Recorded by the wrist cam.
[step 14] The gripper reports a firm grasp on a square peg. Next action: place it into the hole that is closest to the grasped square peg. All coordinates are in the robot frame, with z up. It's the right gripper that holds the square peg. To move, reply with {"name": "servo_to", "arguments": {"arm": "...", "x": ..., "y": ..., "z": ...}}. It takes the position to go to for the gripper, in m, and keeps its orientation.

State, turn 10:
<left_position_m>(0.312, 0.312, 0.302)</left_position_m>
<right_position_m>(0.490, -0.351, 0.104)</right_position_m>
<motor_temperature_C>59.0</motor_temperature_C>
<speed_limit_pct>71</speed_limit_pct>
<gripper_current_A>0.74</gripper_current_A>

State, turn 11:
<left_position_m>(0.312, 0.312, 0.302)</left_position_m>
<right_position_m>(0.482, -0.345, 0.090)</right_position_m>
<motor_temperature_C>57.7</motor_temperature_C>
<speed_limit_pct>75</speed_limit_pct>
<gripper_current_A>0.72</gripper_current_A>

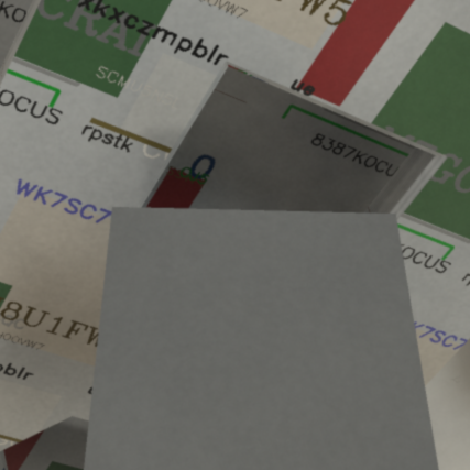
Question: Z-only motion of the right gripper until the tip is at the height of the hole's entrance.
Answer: {"name": "servo_to", "arguments": {"arm": "right", "x": 0.482, "y": -0.345, "z": 0.075}}
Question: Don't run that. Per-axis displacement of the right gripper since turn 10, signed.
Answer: (-0.008, 0.006, -0.014)
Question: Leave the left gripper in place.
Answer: {"name": "servo_to", "arguments": {"arm": "left", "x": 0.312, "y": 0.312, "z": 0.302}}
